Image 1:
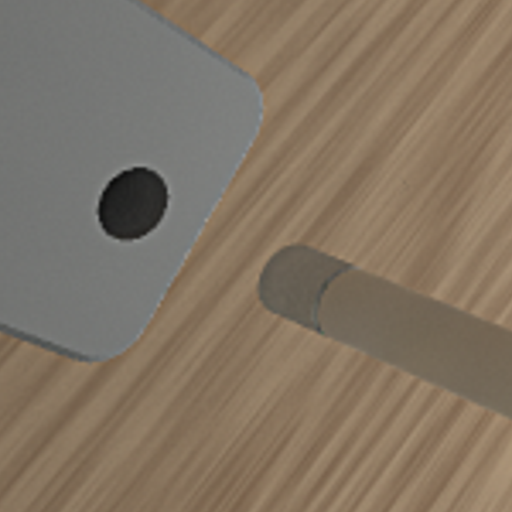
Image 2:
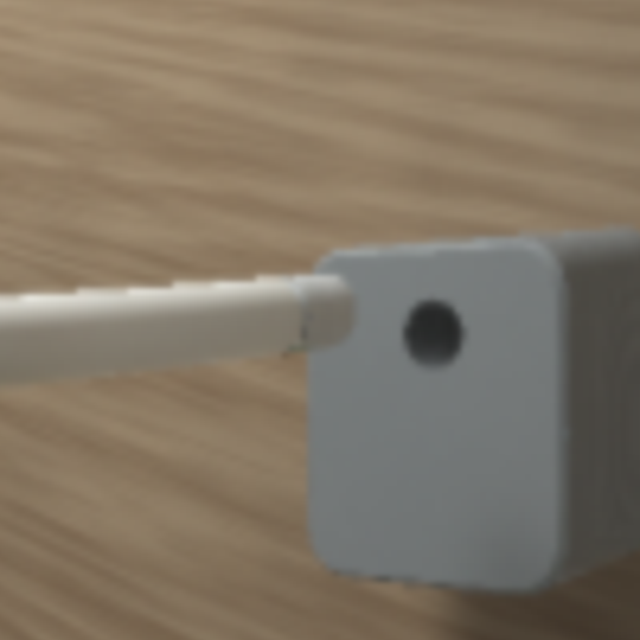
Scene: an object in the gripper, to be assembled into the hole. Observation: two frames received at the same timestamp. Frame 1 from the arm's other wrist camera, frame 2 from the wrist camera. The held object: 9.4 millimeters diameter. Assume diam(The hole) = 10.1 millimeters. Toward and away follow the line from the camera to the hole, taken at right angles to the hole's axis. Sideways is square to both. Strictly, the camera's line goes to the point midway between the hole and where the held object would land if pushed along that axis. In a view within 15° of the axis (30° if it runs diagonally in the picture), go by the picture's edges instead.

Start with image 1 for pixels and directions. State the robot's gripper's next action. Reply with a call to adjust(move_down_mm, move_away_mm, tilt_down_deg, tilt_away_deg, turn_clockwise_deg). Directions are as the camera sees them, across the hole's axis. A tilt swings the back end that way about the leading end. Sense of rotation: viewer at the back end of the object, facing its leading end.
adjust(-2.4, -5.2, -3, 0, 0)
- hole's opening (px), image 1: (133, 204)
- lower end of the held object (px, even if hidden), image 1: (284, 276)
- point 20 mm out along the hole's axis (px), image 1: (231, 237)
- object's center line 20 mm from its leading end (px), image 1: (391, 322)
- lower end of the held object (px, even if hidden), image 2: (330, 310)
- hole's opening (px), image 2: (433, 335)
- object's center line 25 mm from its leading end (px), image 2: (207, 324)
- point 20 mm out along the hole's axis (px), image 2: (348, 348)
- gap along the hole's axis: 26 mm
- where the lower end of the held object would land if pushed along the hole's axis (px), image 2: (442, 296)
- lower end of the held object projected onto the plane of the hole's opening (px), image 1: (156, 231)
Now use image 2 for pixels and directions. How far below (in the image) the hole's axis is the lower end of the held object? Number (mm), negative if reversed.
-5
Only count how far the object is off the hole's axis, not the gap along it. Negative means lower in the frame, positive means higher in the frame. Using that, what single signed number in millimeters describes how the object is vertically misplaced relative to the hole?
+5 mm
